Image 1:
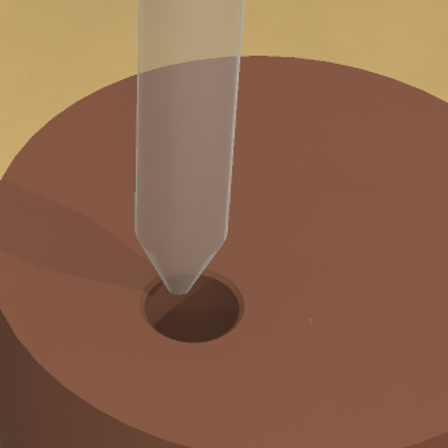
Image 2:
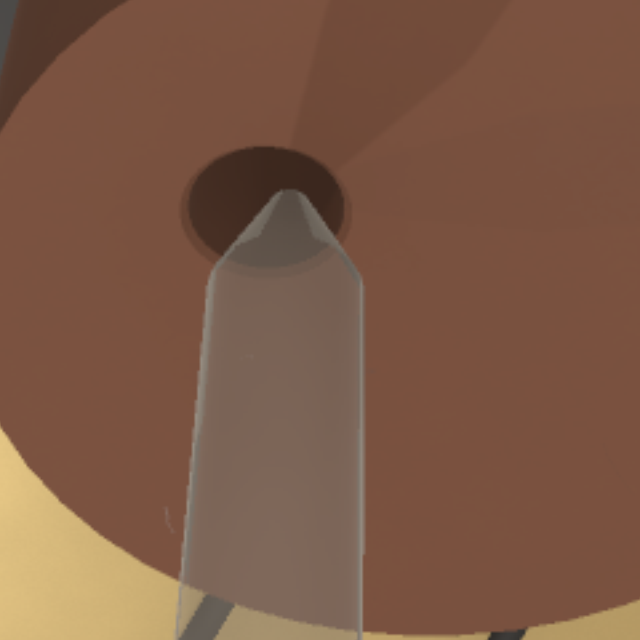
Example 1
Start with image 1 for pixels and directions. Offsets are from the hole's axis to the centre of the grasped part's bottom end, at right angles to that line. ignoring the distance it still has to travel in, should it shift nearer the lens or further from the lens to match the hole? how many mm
nearer the lens, 2 mm

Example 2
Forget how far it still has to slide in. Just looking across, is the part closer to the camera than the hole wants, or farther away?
farther away

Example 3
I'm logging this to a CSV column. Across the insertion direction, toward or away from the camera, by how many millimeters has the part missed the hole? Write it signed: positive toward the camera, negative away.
-2

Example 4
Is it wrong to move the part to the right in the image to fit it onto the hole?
No

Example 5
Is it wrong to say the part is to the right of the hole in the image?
Yes
